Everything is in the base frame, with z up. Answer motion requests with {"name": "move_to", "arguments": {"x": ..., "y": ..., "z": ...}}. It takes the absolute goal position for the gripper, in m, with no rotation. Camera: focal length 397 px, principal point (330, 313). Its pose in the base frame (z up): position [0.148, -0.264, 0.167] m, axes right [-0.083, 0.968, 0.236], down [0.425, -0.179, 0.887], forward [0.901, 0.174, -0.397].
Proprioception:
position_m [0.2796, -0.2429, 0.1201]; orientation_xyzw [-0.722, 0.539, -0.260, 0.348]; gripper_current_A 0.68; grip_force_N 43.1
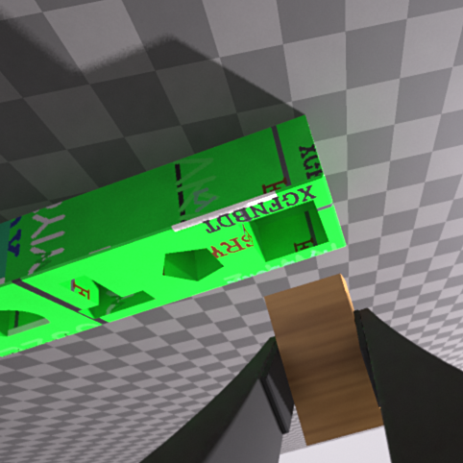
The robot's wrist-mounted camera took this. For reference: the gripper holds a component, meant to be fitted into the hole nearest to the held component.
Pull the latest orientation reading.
[-0.722, 0.539, -0.260, 0.348]
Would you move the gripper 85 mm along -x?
{"name": "move_to", "arguments": {"x": 0.1946, "y": -0.2429, "z": 0.1201}}
